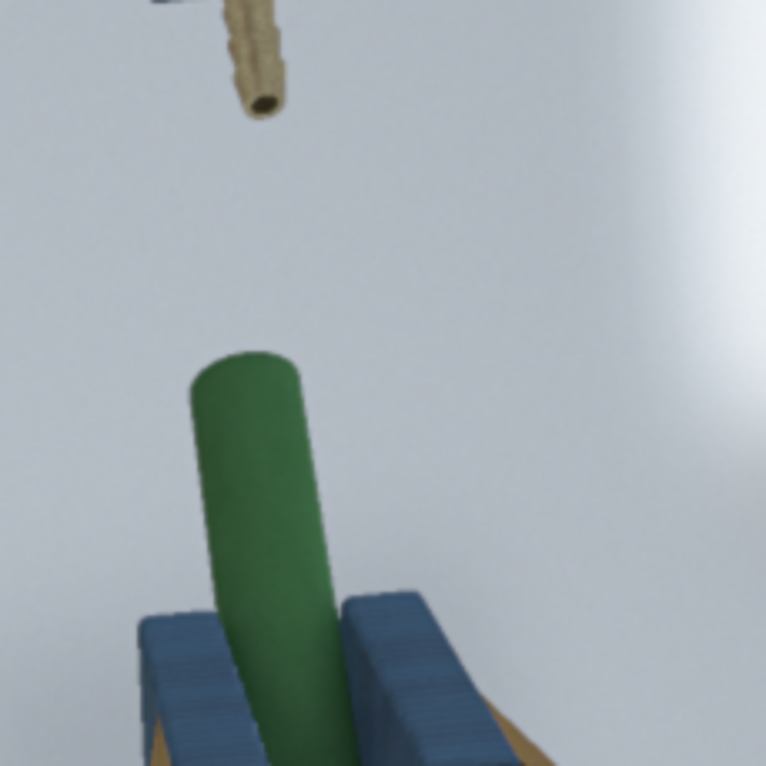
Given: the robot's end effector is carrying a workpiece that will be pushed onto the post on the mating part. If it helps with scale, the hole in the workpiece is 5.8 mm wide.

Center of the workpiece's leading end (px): (243, 384)
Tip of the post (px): (264, 104)
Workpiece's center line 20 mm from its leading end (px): (268, 561)
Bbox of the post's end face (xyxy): [243, 89, 286, 119]
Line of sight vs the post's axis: 50°
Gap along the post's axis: 28.4 mm
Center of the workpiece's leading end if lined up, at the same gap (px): (305, 347)
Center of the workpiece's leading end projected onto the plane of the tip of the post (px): (207, 146)
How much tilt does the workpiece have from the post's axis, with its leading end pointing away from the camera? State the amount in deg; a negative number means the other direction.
+4
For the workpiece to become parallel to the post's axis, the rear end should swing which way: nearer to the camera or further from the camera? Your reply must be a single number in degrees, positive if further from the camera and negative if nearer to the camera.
+4
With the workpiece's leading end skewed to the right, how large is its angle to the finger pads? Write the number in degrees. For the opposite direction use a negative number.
+1
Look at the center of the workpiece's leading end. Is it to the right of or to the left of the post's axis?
Left
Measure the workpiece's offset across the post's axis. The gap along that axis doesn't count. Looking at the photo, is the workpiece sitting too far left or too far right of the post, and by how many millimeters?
Too far left, 6.2 mm
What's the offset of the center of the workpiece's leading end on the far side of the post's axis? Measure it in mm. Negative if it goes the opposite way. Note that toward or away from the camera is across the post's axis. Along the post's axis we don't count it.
+4.1
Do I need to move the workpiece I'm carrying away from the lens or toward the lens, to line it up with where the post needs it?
I need to move it toward the lens.
